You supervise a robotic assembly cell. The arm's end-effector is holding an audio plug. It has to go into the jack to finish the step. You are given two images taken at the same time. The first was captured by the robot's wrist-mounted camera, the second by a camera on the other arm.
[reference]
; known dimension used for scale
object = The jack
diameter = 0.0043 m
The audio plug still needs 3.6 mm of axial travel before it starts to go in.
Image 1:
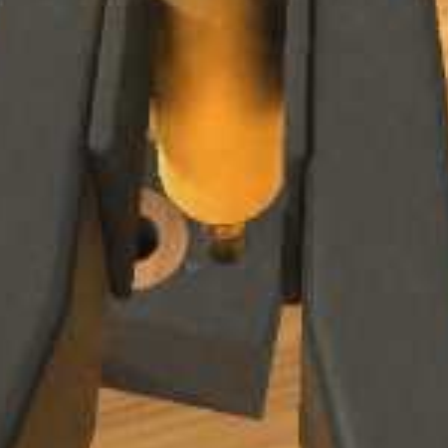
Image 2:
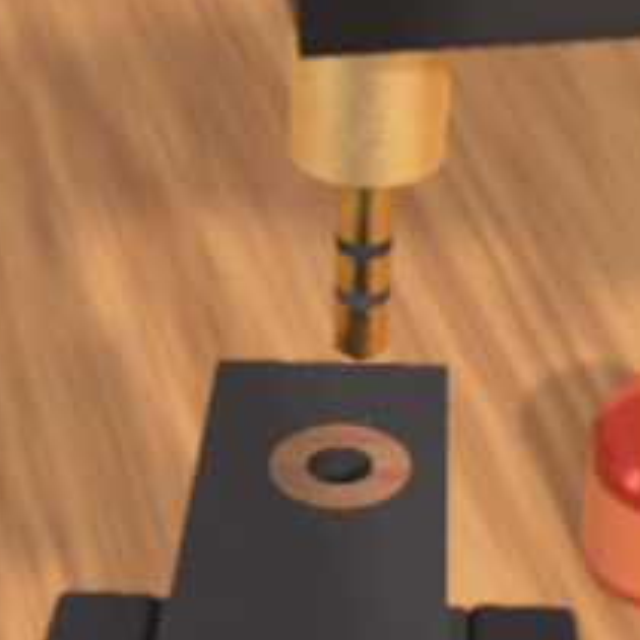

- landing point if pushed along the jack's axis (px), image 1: (224,266)
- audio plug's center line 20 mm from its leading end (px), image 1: (220,125)
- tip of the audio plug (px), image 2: (359,350)
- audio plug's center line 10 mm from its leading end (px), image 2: (365,211)
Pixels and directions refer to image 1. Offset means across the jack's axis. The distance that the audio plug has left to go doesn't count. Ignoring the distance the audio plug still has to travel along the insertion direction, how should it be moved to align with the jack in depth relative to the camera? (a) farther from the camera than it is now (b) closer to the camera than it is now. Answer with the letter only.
a
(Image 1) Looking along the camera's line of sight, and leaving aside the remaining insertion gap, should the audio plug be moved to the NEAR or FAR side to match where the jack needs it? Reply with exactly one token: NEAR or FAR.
FAR
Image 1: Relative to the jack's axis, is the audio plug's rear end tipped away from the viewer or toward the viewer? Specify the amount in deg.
toward, 1°
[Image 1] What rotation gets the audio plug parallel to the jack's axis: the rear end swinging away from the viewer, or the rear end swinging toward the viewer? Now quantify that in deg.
away, 1°
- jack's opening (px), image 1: (133,237)
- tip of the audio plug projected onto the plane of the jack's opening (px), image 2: (359,397)
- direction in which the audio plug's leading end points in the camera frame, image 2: [-0.02, 0.77, 0.64]
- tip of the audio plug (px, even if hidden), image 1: (225,246)
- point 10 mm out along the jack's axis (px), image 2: (339,326)
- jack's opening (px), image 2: (339,465)
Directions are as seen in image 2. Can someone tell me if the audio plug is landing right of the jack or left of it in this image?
It's landing right of it.
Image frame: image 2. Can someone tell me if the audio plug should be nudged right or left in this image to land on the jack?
It should be nudged left.
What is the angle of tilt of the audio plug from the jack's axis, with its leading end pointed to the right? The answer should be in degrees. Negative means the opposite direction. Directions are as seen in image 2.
-1
